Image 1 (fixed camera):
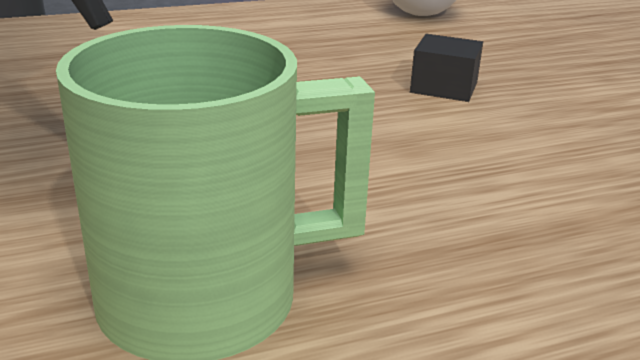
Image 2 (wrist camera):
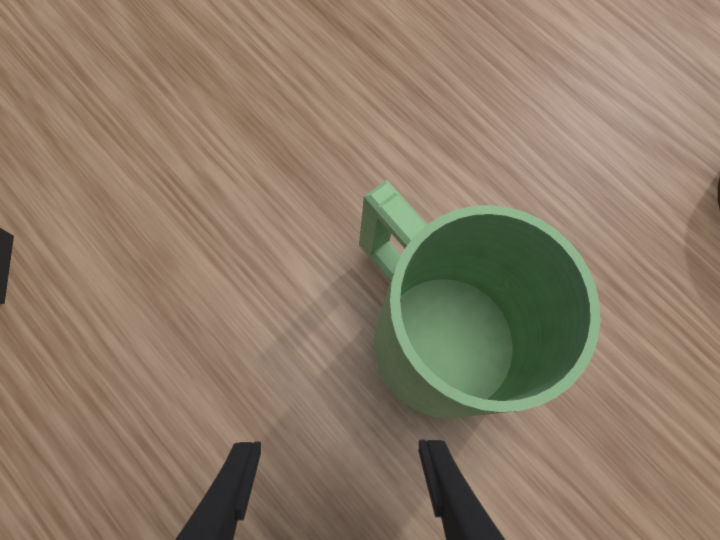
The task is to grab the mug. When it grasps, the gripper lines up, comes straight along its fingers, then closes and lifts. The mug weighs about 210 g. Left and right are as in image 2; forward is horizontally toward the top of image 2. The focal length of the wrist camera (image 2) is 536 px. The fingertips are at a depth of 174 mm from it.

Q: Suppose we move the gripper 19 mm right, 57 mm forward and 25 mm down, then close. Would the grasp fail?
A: No

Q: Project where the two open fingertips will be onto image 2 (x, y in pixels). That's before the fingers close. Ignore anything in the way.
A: (325, 293) and (451, 293)

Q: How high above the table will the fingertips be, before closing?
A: 65 mm
